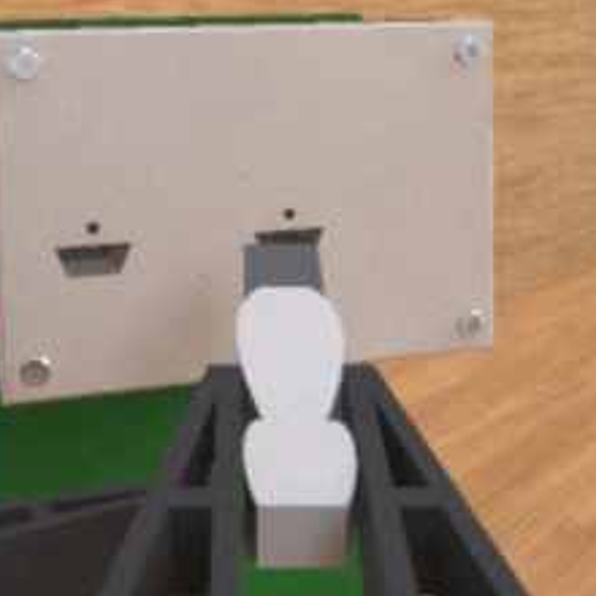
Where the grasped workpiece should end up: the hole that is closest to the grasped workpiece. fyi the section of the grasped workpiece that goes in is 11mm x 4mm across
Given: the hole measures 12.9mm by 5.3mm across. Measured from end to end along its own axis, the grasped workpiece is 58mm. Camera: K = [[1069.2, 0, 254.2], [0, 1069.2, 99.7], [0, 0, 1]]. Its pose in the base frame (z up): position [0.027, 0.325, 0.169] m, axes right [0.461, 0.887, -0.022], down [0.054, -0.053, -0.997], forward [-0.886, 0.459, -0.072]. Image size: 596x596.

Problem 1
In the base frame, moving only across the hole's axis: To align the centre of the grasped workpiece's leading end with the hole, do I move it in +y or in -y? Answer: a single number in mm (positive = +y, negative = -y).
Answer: 9.2
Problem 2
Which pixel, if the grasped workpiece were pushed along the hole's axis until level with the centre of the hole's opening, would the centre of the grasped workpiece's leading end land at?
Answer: [236, 225]
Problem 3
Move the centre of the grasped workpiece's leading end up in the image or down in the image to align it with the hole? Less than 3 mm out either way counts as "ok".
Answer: Down
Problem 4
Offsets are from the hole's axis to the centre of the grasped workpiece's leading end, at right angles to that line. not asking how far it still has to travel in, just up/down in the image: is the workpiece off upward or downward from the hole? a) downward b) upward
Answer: b
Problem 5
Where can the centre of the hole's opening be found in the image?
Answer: [289, 244]
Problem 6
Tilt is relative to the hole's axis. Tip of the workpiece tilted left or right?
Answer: Right
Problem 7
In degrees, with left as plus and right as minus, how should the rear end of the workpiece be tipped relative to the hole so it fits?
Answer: -14°
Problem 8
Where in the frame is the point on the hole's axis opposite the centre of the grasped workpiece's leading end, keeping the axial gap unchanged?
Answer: [339, 276]
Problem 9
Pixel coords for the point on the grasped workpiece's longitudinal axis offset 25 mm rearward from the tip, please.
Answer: [287, 348]
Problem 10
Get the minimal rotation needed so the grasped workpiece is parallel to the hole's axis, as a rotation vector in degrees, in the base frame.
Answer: [-3, -16, 15]
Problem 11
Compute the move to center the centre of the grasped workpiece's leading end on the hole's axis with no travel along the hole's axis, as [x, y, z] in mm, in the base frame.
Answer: [1.9, 9.2, -4.2]
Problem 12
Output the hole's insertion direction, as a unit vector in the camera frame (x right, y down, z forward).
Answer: [-0.28, -0.06, 0.96]
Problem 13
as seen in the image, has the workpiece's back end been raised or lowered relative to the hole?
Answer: it's been lowered.
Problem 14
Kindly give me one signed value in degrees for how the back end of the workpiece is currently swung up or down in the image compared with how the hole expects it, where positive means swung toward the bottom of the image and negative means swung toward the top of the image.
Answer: +16°
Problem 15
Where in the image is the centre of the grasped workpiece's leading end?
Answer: [279, 254]
